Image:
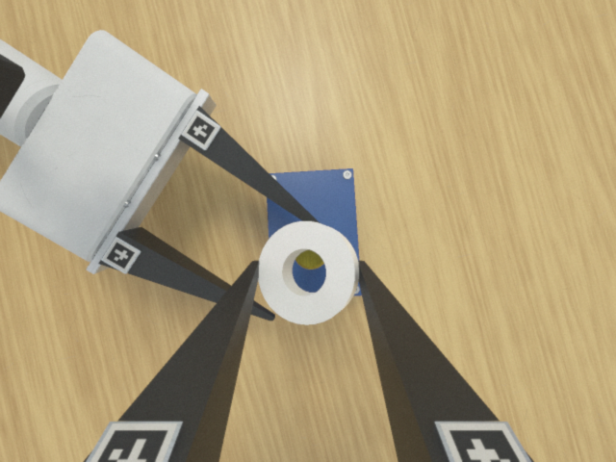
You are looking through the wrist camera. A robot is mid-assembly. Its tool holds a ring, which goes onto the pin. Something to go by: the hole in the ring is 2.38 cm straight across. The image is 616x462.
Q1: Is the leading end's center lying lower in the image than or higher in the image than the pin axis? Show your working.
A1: Leading end at [312, 270], pin at [310, 251]
Gap along the axis ≈ 8.5 mm
Pushed straight on, it lands at [311, 269]
Its miss has a component of 17.8 px down in the image
Scale that way ≈ 1.73 px/mm
Offset = 17.8 / 1.73 = 10.3 mm
Answer: lower

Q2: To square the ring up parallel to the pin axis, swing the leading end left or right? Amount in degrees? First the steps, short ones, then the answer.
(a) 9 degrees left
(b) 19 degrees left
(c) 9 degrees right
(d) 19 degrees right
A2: Leading end at [312, 270]
10 mm back along its center line: [306, 271]
If it were straight, that would be at [312, 272]
The difference has a component of 6.1 px left
At about 1.93 px/mm, that's 6.1 / 1.93 = 3.2 mm
Its rear end leans asin(3.2 / 10) = 19° that way, so its leading end points right
Answer: b
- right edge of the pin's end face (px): [326, 251]
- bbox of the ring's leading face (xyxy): [269, 224, 359, 318]
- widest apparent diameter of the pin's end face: 30 px
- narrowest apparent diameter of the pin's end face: 30 px
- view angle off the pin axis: 2 degrees
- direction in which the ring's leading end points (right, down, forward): [0.32, 0.08, 0.95]
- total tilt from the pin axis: 19 degrees
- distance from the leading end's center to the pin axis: 10.3 mm
